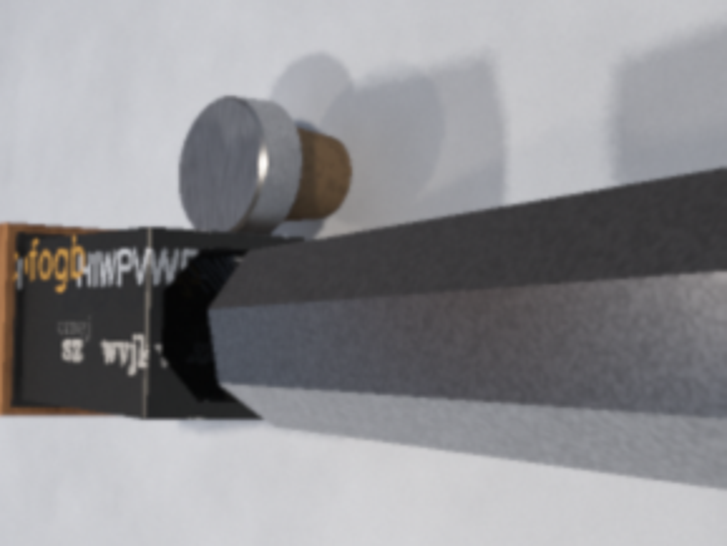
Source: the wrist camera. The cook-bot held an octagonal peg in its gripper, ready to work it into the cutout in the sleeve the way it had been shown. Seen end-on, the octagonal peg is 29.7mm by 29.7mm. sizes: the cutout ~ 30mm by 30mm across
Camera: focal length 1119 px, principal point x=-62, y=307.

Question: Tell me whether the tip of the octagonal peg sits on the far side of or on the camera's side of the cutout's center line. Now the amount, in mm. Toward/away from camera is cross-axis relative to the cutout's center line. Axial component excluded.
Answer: Camera's side, 7.3 mm
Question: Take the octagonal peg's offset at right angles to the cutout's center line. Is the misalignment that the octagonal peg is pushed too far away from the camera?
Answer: No
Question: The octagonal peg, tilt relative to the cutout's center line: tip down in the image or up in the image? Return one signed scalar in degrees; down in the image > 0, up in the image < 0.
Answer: +1.7
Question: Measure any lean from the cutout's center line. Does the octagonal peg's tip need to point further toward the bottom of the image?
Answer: No
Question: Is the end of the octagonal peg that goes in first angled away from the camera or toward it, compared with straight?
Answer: away
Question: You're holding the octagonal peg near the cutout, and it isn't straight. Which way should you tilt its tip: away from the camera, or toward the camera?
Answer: toward
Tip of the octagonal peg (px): x=294, y=333
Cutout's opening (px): x=227, y=325
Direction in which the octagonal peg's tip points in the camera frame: [-0.21, 0.04, 0.98]
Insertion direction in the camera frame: [-0.37, 0.00, 0.93]
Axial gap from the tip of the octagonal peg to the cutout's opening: 28.3 mm
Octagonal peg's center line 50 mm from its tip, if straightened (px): x=559, y=342
